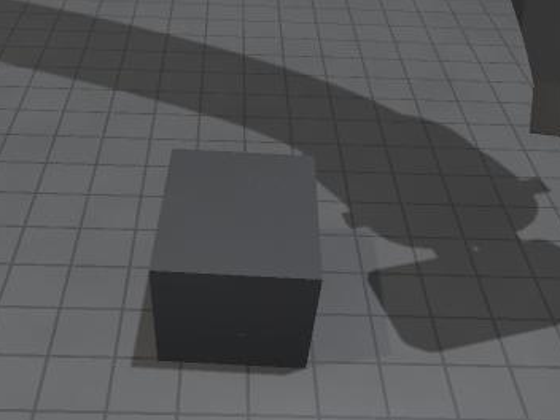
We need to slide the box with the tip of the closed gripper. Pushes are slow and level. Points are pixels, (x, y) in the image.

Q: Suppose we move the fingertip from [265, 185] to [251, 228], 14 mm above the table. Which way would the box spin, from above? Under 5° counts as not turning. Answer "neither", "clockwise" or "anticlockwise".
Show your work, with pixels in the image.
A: In the image, it goes mostly down.
The center of mass is at [237, 256]. Projected to the push's height, it's at [236, 269].
The push's line passes through the center of mass.
Pushing down, through the center of mass, slides it with almost no turn.
Answer: neither
